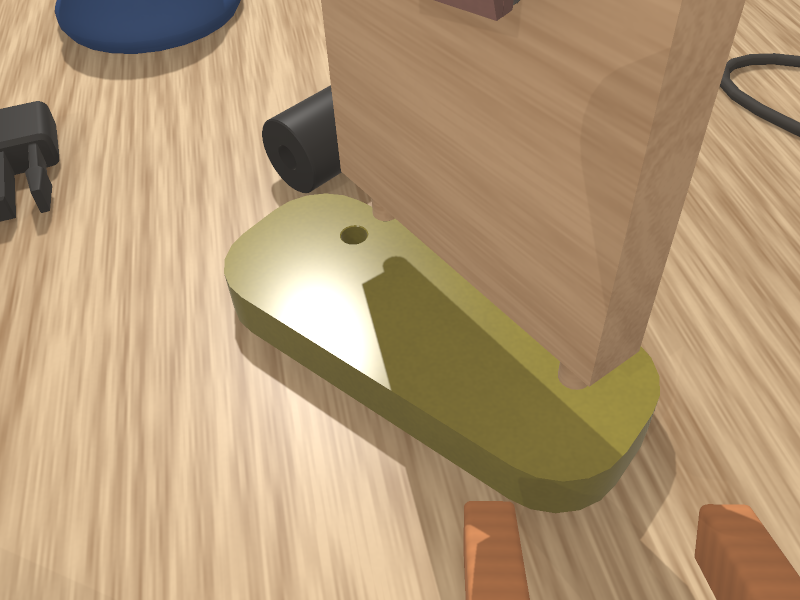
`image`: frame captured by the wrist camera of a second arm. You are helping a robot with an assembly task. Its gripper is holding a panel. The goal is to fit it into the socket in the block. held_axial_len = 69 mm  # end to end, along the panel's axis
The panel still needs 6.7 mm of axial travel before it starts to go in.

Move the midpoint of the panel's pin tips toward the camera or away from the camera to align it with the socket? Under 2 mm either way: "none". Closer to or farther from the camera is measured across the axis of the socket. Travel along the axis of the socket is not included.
away
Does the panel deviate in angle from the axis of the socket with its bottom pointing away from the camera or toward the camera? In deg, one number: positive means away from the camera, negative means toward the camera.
0
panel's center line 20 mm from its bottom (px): (474, 188)
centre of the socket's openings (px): (454, 287)
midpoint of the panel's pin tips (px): (470, 288)
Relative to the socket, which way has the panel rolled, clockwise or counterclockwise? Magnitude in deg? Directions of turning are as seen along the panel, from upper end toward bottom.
15° clockwise
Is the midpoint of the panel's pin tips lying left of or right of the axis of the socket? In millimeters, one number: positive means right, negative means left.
+2.5
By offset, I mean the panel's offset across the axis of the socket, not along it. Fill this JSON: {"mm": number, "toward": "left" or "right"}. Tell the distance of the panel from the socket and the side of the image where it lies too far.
{"mm": 2.5, "toward": "right"}
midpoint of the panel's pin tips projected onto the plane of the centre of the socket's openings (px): (469, 316)
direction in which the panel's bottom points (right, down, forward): [0.04, 0.68, 0.74]
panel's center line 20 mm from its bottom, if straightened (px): (474, 188)
